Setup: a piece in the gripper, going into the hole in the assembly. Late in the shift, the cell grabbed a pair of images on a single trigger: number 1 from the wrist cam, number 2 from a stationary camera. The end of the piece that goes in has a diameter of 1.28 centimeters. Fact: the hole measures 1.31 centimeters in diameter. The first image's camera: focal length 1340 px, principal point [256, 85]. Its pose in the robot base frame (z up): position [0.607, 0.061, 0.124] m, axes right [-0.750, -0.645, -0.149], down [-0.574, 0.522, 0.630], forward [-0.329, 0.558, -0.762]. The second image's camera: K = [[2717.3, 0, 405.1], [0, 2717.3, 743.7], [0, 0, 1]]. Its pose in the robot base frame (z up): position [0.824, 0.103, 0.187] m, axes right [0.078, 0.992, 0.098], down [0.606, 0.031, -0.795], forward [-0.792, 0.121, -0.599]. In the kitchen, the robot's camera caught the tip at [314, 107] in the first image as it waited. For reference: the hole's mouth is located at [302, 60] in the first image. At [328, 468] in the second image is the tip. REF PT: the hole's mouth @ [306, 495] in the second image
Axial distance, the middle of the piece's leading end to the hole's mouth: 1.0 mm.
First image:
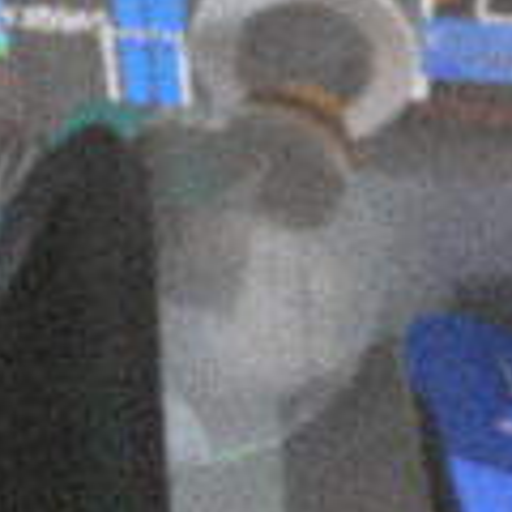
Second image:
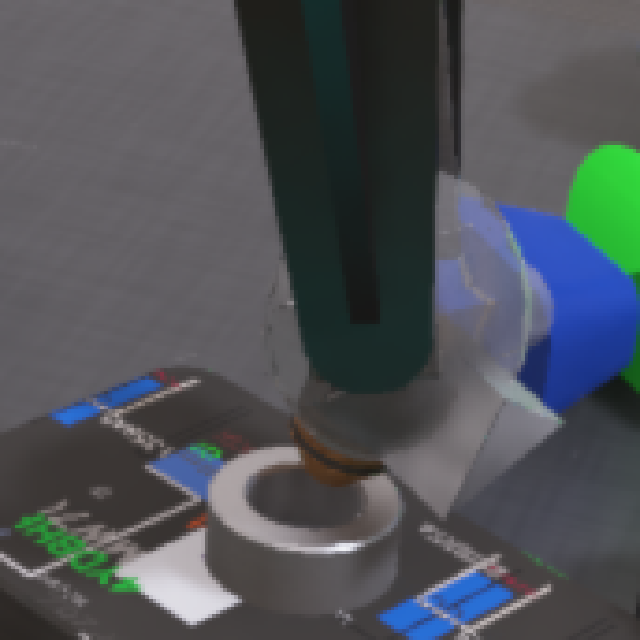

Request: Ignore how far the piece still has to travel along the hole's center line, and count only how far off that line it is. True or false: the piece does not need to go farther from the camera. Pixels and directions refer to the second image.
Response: True
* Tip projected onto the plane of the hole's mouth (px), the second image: [328, 476]
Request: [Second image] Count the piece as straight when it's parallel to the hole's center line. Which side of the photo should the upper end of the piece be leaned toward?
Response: The left.
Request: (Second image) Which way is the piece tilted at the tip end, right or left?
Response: Left
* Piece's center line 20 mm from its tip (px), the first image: [226, 255]
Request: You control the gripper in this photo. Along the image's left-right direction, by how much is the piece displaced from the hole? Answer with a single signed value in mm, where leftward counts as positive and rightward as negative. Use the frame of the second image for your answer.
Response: -2.3 mm
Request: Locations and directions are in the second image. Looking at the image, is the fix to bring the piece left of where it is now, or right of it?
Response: The fix is to bring it left.
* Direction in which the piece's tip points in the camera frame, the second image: [-0.35, 0.66, 0.67]
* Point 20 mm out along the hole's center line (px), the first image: [273, 206]
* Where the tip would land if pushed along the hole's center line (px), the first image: [315, 100]
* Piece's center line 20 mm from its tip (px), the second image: [389, 336]
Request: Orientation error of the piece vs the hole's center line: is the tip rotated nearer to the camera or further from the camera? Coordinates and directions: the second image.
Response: Further
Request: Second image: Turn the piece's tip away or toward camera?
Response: toward
